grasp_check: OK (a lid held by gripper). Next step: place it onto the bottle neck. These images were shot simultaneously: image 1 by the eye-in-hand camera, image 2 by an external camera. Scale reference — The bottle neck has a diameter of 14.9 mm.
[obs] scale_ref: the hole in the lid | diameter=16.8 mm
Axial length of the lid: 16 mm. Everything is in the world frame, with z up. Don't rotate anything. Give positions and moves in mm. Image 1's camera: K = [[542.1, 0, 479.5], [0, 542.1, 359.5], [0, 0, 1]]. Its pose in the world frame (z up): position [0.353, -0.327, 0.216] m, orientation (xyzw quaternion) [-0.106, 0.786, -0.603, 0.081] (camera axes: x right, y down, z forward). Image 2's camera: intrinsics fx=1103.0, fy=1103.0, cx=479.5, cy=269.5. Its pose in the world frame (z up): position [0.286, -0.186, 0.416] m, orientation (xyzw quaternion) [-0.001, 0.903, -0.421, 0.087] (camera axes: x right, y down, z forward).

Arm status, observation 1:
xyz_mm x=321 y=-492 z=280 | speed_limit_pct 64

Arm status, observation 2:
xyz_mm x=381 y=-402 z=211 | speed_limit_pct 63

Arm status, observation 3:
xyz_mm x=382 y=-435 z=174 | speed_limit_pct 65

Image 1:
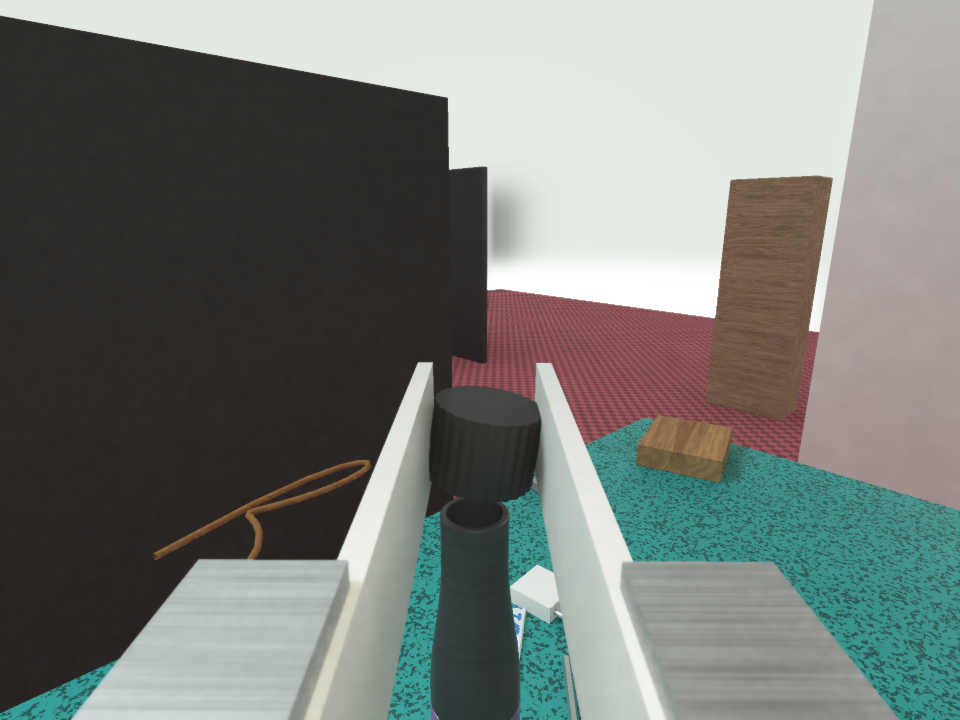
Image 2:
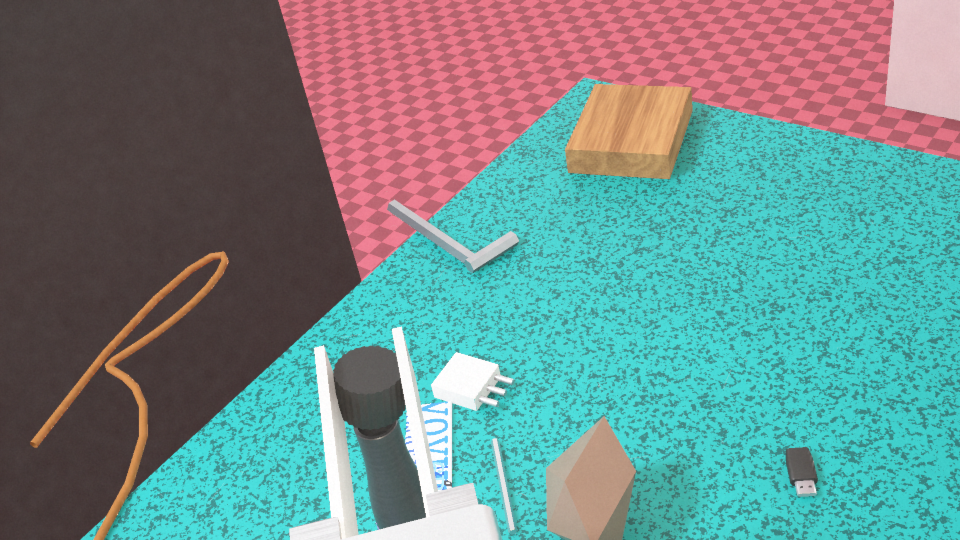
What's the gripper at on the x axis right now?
382
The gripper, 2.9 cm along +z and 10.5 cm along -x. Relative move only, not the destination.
x=-105 y=0 z=29
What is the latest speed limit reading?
65%
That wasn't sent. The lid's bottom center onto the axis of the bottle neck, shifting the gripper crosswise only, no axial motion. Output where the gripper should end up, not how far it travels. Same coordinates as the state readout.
x=383 y=-436 z=174
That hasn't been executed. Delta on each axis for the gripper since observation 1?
x=61 y=57 z=-106
